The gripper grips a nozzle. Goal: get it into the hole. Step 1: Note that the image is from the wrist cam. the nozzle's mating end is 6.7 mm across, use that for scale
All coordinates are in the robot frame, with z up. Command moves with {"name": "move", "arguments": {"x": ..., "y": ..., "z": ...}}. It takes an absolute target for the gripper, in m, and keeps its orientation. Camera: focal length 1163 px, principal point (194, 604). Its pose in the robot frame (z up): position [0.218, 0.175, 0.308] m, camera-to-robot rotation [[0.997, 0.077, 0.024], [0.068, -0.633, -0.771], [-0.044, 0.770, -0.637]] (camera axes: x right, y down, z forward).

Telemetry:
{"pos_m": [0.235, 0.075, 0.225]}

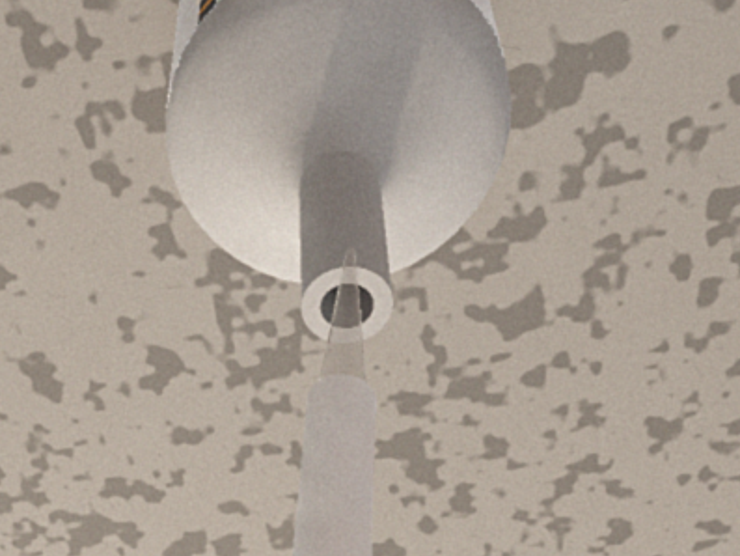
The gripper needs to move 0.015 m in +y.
{"name": "move", "arguments": {"x": 0.235, "y": 0.090, "z": 0.225}}
